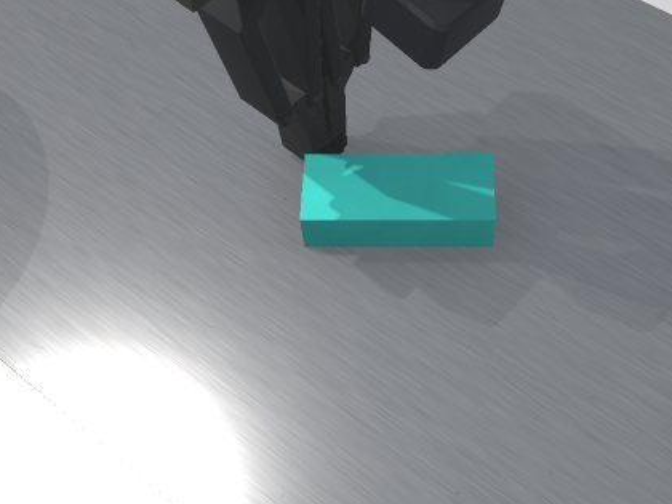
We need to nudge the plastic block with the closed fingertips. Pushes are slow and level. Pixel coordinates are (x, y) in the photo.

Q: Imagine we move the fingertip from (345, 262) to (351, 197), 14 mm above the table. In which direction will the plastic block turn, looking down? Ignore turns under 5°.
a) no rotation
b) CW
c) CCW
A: b
